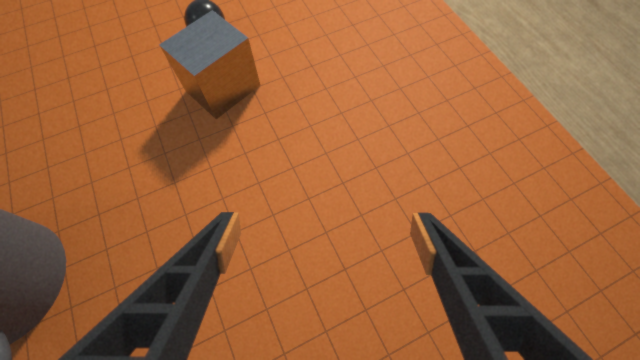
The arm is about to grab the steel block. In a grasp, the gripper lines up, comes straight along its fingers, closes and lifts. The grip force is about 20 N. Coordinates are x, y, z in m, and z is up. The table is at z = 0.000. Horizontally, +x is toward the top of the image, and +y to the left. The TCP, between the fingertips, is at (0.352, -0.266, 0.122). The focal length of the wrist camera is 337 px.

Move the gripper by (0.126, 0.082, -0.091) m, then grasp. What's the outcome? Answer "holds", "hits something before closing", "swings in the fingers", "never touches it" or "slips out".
slips out
